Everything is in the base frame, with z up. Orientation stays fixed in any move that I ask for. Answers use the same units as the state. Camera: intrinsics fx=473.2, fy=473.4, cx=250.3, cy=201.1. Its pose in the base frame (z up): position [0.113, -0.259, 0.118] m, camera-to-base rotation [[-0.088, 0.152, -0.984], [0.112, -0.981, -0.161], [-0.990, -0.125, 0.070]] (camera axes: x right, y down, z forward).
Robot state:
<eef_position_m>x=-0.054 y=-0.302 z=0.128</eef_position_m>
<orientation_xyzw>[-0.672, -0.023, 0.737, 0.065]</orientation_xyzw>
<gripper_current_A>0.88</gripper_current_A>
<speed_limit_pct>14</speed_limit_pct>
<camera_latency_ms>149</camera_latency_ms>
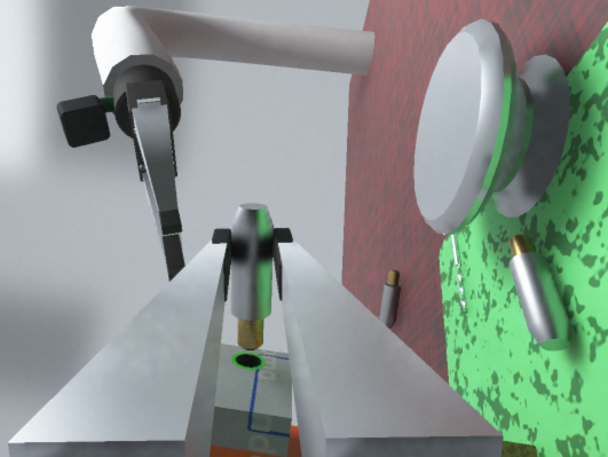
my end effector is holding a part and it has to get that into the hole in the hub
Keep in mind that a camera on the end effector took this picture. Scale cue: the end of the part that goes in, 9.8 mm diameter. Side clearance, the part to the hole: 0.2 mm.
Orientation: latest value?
[-0.672, -0.023, 0.737, 0.065]
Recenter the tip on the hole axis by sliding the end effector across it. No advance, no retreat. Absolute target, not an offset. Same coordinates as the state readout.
x=-0.055 y=-0.302 z=0.128
